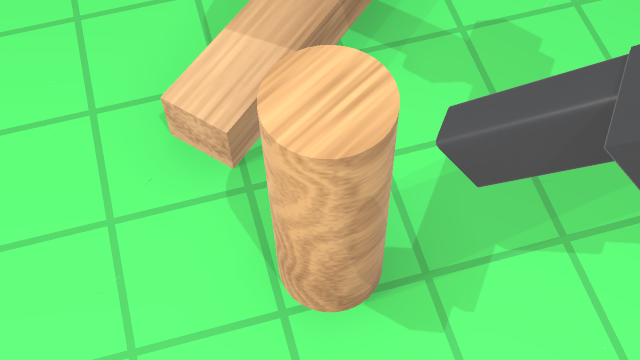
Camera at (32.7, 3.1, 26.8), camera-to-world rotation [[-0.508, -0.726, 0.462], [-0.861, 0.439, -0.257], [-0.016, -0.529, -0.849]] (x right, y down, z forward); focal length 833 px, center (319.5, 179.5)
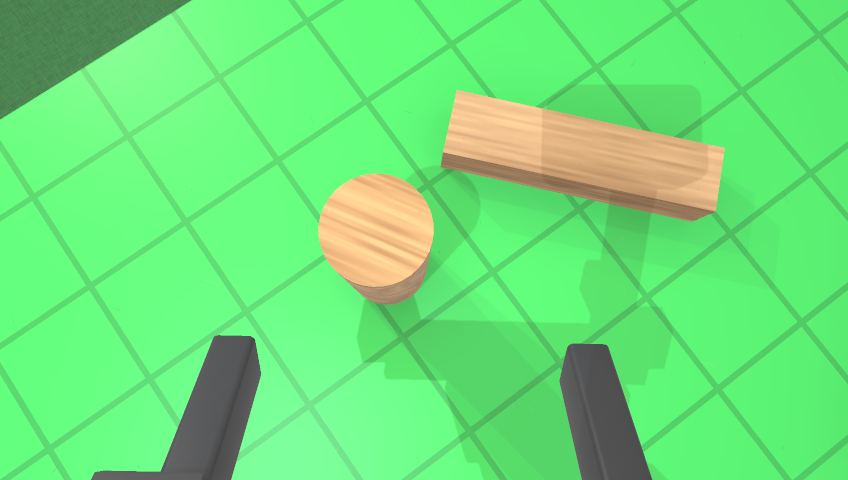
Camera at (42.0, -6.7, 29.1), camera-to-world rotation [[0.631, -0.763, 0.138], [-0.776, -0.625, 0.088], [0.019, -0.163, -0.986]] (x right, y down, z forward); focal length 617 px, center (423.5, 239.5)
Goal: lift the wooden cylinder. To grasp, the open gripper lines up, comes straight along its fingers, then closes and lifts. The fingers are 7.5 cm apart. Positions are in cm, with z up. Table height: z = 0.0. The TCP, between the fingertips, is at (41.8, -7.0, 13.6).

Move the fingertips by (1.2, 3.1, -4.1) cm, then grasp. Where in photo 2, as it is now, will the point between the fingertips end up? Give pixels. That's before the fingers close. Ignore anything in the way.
(358, 261)

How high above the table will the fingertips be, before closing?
9.5 cm

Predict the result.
It slips out of the fingers as they lift.

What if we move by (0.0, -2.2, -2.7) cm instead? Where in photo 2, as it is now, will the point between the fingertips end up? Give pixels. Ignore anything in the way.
(471, 404)

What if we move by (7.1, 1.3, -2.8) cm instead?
(525, 147)

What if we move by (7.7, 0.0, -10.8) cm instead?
(522, 212)
